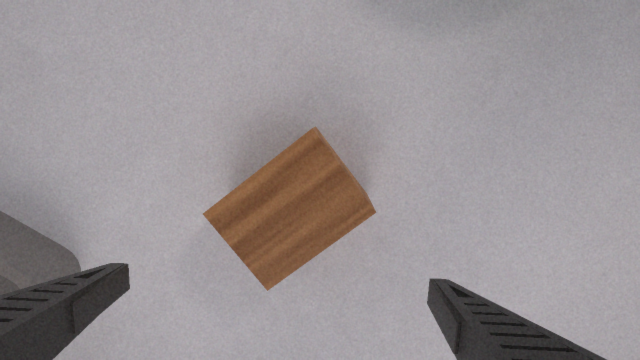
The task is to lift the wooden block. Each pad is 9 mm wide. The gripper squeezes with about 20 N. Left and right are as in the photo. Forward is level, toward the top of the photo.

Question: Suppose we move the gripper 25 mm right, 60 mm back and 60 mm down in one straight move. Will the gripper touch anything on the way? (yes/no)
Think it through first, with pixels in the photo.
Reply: Path of the gripper's tip: (277, 283) to (342, 337)
Height above the table: 95 mm to 35 mm
Nothing is in the way.
Answer: no
